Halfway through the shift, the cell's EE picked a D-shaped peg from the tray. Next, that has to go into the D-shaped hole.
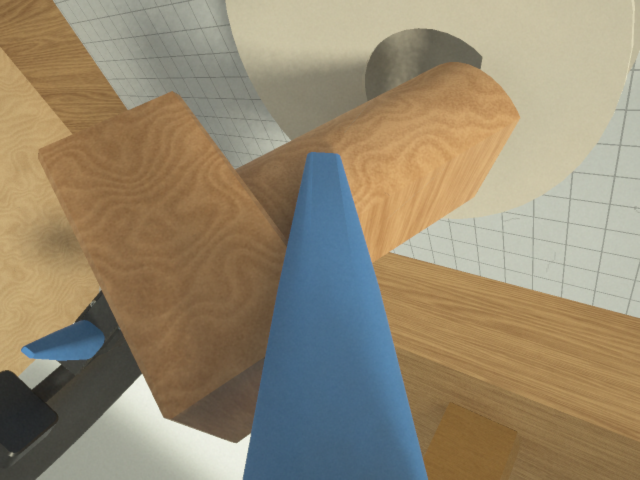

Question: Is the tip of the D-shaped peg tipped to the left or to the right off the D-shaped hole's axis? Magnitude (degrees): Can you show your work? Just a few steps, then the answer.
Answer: Tip at (464, 135)
50 mm back along its center line: (322, 218)
If it were straight, that would be at (381, 258)
The difference has a component of 71.5 px to the left
At about 4.07 px/mm, that's 71.5 / 4.07 = 17.6 mm
Its back end leans asin(17.6 / 50) = 21° that way, so its tip points to the right
Final answer: Right, 21°

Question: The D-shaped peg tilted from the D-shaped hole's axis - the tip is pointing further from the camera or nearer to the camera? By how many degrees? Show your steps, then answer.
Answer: If it were straight, the D-shaped peg would be seen about 41° from end-on
It's seen about 51° from end-on
Its back end leans 51 - 41 = 10° further from the camera, so its tip points nearer to the camera
Final answer: Nearer, 10°

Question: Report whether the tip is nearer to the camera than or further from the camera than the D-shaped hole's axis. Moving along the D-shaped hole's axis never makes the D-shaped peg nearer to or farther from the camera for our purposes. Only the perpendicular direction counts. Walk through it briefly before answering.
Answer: Tip at (464, 135), D-shaped hole at (427, 104)
Gap along the axis ≈ 9.2 mm
Pushed straight in, it lands at (476, 117)
Its miss has a component of 17.5 px nearer to the camera
Scale that way ≈ 2.74 px/mm
Offset = 17.5 / 2.74 = 6.4 mm
Final answer: Nearer

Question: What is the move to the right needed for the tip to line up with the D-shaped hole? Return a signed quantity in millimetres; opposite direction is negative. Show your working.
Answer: Tip at (464, 135), D-shaped hole at (427, 104)
Gap along the axis ≈ 9.2 mm
Pushed straight in, it lands at (476, 117)
Its miss has a component of 47.6 px to the right
Scale that way ≈ 3.27 px/mm
Offset = 47.6 / 3.27 = 14.6 mm
Final answer: -14.6

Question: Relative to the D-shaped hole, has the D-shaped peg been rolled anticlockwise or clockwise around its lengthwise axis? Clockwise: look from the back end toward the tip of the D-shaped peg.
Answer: Clockwise

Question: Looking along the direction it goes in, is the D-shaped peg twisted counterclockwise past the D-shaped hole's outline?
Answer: No.

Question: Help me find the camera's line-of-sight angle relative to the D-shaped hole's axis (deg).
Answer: 40°

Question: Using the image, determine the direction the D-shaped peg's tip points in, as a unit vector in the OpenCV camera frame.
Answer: [0.82, -0.50, 0.28]

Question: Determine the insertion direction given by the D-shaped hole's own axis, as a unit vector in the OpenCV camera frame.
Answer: [0.55, -0.69, 0.47]

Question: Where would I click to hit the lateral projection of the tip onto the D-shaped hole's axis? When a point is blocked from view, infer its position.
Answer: (414, 120)

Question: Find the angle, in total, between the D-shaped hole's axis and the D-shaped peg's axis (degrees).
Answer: 22°
